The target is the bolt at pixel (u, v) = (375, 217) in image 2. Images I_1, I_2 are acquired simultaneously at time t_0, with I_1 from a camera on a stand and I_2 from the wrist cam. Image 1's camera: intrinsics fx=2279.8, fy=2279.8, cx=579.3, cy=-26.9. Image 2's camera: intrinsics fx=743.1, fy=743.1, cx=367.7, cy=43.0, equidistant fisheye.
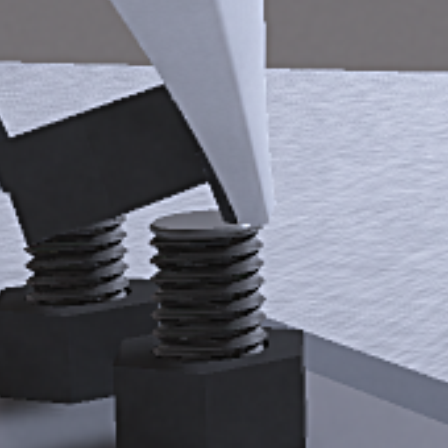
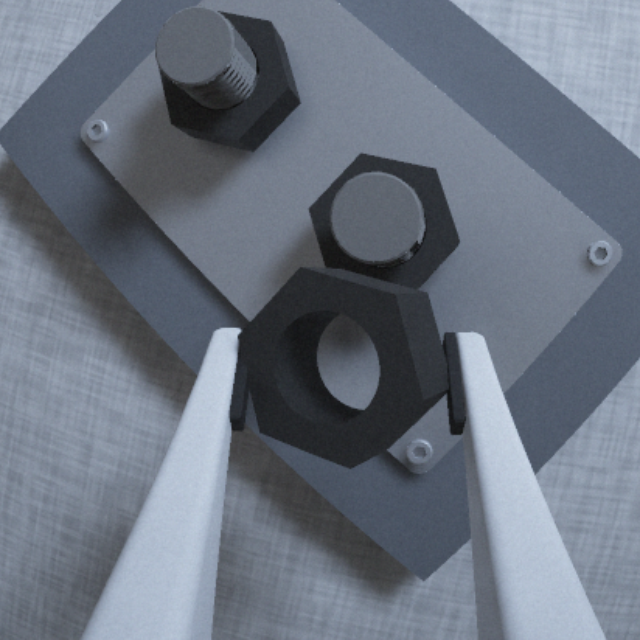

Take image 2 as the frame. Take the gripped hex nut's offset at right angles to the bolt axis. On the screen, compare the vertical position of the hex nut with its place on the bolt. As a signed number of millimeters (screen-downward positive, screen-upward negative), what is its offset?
+29 mm

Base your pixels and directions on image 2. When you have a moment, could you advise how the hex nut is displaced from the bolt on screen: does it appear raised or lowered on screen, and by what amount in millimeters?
Lowered, 29 mm

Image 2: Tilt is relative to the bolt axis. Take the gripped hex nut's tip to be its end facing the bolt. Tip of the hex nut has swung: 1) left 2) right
2

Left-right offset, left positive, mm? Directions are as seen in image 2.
2 mm
